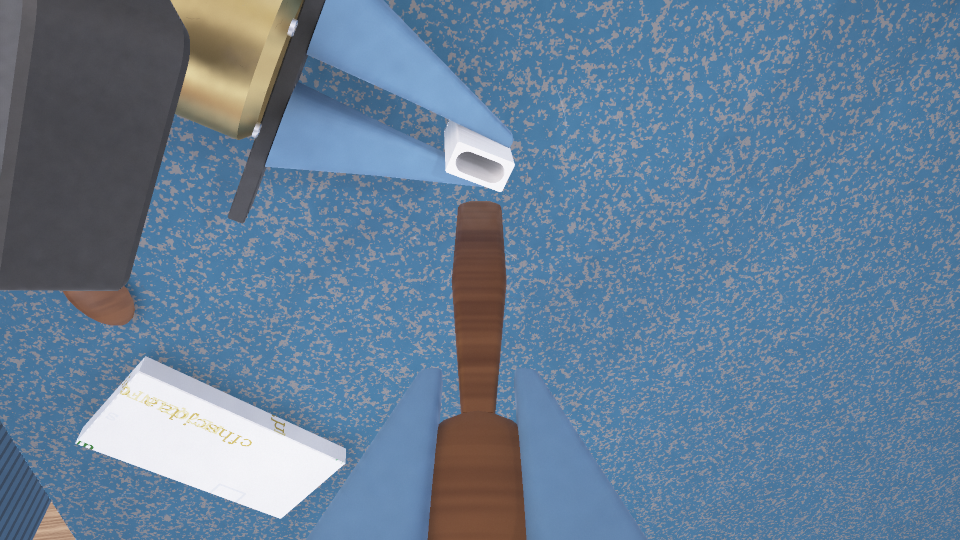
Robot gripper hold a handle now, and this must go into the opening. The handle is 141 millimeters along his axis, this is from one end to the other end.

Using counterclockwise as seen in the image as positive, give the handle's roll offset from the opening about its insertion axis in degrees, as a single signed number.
23
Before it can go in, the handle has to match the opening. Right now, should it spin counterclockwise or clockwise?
clockwise
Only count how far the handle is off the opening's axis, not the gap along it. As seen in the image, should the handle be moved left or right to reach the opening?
Right
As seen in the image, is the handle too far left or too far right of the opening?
Too far left
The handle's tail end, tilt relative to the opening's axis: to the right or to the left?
Left
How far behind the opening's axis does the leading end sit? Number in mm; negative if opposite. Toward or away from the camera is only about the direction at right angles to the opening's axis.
7
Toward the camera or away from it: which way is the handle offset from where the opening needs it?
Away
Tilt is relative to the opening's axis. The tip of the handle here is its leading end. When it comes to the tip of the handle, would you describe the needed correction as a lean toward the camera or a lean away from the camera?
Toward
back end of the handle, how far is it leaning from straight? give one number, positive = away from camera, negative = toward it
-4°
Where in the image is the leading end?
(479, 204)
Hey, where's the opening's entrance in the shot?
(480, 167)
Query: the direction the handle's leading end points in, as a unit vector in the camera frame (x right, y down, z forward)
[0.00, -0.50, 0.87]
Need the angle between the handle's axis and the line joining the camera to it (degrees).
24
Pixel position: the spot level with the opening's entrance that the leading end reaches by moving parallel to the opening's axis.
(477, 186)
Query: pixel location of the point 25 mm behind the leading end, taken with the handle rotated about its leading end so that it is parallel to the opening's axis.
(485, 242)
